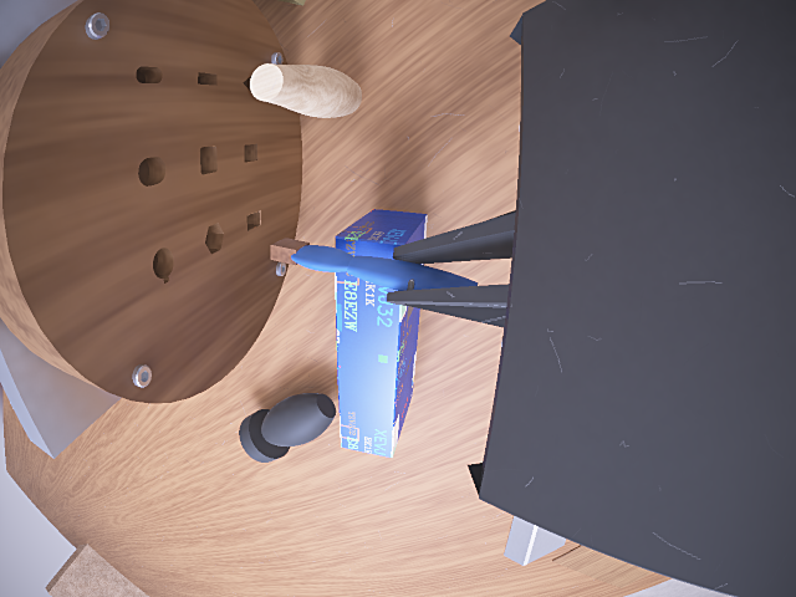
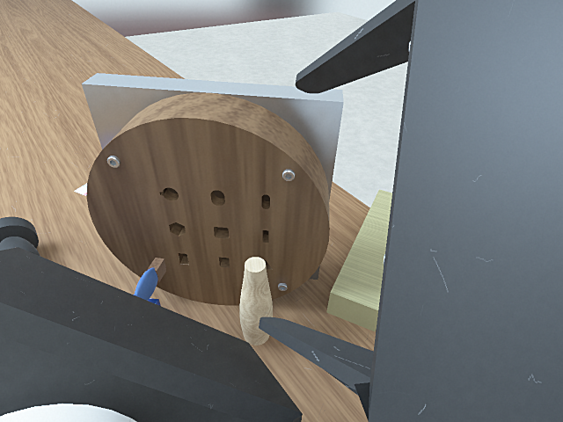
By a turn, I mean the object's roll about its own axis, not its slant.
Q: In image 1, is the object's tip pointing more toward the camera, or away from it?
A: Away
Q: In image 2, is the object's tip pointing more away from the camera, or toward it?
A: Away
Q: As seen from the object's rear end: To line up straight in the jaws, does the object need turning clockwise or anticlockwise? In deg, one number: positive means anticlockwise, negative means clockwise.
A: -30
